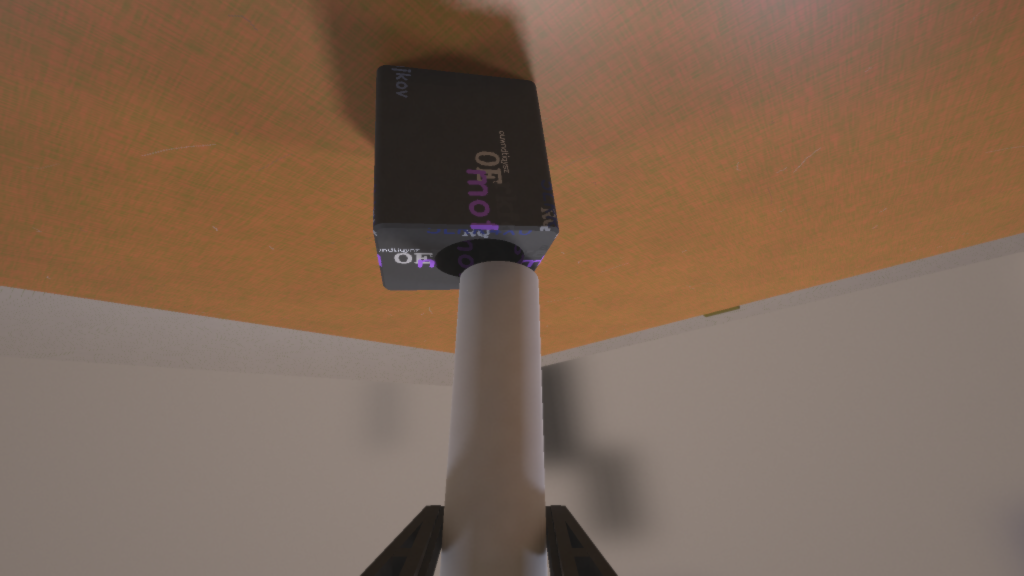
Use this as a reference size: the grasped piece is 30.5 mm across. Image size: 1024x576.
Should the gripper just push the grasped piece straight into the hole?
Not yet. Swing the grasped piece's back end 6° right and 6° farther from the camera, pivoting on its tip. Shift the grasped piece 7 mm left and 13 mm closer to the camera. Then push it straight in.
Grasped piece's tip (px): (499, 281)
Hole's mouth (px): (479, 260)
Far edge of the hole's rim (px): (482, 277)
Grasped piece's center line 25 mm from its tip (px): (498, 341)
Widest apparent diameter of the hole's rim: 90 px
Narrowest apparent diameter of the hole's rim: 39 px
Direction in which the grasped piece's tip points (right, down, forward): [0.00, -0.89, 0.46]
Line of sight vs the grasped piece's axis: 61°
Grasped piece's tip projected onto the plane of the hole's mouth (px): (498, 272)
